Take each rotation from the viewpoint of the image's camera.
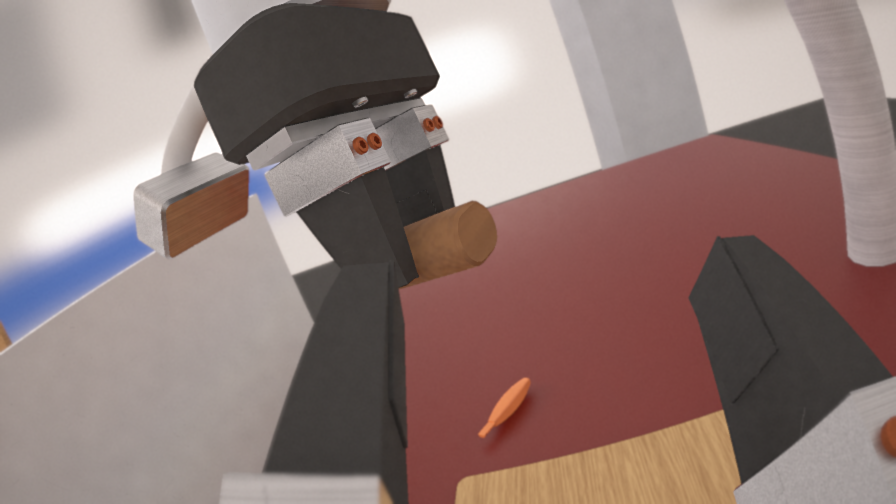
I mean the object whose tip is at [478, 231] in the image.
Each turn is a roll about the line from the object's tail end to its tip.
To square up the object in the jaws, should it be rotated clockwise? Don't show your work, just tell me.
yes

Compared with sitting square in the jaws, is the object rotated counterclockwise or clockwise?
counterclockwise
